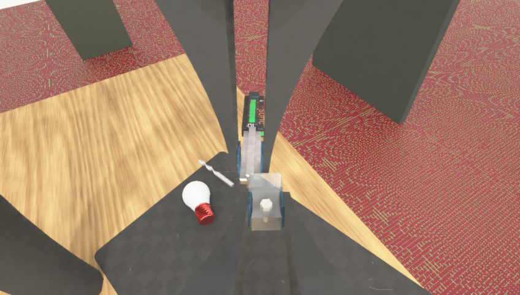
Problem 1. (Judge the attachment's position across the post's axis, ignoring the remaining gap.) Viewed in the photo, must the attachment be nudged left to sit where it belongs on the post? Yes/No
Yes

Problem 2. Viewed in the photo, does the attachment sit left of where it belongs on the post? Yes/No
No
